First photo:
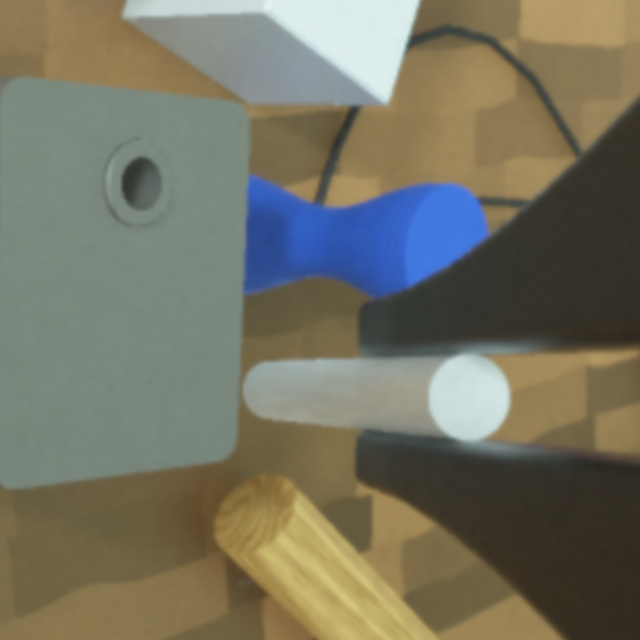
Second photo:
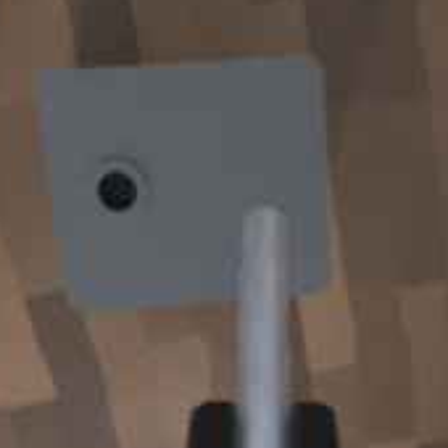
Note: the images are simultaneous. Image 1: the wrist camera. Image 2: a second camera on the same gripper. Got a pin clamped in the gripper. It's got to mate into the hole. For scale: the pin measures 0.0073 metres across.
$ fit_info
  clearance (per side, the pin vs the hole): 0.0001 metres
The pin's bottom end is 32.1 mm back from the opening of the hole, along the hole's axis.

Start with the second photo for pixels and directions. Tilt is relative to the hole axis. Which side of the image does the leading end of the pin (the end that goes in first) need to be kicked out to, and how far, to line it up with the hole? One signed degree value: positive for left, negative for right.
6°
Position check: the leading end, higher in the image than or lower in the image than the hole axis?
lower
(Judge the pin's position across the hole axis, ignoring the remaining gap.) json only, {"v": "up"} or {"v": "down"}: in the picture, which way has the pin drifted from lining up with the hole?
{"v": "down"}
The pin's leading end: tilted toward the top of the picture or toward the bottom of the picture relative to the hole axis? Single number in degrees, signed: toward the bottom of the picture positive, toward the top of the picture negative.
-32
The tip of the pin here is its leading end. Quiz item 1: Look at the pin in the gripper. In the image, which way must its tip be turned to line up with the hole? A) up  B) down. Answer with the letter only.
B
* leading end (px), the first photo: x=270, y=390
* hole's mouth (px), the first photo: x=141, y=183
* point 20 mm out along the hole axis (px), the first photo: x=242, y=190
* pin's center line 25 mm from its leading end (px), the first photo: x=325, y=392
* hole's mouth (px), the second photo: x=117, y=191
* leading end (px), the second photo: x=264, y=226
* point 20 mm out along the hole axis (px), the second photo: x=110, y=198
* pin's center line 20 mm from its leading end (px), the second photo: x=263, y=310
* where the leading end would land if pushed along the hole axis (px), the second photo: x=246, y=210
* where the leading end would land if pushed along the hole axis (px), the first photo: x=106, y=361
